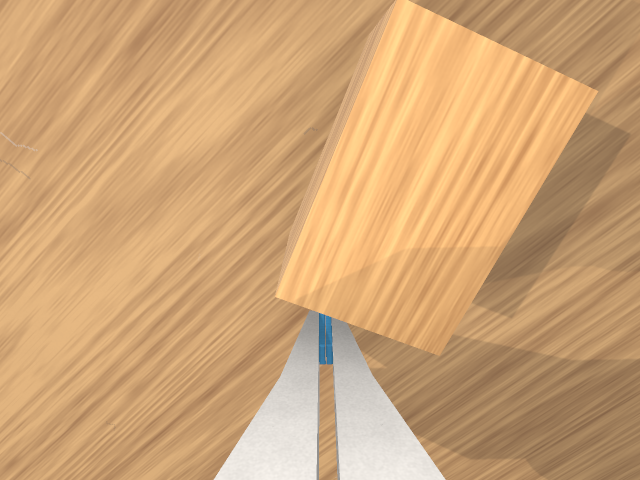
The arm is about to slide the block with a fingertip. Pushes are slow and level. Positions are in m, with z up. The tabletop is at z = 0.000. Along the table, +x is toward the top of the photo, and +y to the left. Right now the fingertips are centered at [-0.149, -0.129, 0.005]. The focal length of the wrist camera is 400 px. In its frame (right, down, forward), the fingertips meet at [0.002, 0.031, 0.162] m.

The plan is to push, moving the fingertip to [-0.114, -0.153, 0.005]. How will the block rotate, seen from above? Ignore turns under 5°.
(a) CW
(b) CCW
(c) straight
b

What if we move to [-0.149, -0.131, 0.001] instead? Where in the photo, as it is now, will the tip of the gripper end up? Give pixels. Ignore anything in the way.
[330, 312]

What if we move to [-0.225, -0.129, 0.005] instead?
[324, 459]
